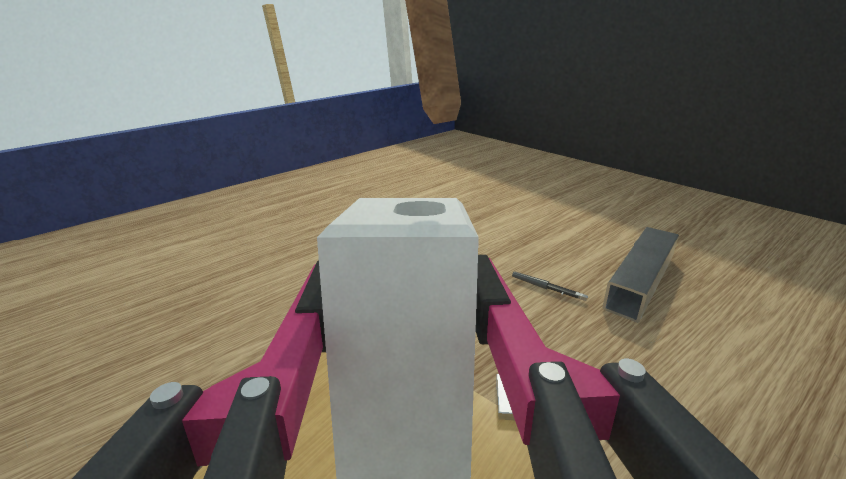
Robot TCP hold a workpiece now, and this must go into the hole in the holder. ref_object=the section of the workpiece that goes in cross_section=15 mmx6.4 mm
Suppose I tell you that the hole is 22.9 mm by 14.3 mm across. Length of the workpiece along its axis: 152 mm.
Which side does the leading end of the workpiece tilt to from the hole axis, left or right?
right
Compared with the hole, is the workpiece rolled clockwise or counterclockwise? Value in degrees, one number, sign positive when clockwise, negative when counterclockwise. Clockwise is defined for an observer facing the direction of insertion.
25.5
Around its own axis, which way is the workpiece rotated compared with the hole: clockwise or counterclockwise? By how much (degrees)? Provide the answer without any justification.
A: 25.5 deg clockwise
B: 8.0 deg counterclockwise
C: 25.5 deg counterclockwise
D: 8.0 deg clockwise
A
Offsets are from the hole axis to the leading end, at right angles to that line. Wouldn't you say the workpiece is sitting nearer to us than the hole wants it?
Yes
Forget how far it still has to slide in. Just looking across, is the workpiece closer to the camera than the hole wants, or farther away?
closer
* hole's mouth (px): (420, 207)
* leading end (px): (445, 121)
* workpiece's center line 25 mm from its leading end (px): (428, 14)
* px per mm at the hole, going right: 3.5
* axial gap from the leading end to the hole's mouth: 23.0 mm
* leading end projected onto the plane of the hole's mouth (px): (444, 209)
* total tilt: 9.7 deg
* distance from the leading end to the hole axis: 7.4 mm
